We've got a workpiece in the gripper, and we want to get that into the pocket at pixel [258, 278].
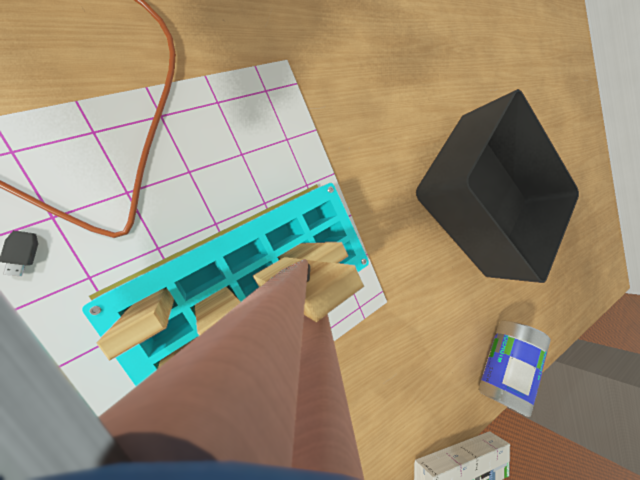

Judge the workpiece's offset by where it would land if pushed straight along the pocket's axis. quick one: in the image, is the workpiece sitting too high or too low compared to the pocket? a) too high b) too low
a
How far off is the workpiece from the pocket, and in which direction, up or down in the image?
6 mm up
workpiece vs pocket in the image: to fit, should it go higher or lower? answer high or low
low
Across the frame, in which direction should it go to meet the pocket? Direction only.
left
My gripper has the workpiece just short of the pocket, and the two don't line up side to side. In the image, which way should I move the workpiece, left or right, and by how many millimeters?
Left, 4 mm
